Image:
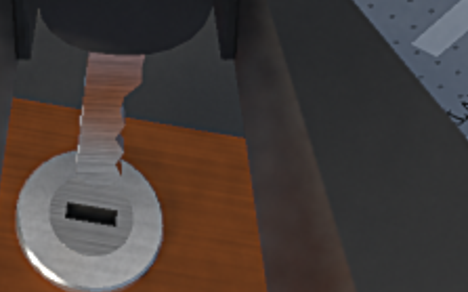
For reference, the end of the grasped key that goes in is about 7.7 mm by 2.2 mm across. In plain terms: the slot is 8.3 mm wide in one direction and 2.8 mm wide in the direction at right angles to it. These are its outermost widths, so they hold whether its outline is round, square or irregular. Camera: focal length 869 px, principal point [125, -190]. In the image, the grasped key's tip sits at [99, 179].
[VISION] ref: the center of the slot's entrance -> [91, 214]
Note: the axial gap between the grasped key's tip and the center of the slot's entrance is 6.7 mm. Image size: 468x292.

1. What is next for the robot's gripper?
Tilt the grasped key's rear end 4° to the right and 5° further from the camera, pivoting on its tip. Roll it 5° clockwise, as seen from its rear end. Shift the grasped key 0.002 m nearer to the camera. Then slide it straight in.
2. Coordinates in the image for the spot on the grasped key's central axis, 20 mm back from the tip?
[109, 104]
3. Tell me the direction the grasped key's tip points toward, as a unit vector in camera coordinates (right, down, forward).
[-0.09, 0.79, 0.60]
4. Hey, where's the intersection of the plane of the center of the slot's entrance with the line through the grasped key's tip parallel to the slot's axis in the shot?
[92, 204]
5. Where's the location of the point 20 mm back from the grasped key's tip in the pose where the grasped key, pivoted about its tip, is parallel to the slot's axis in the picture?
[122, 98]
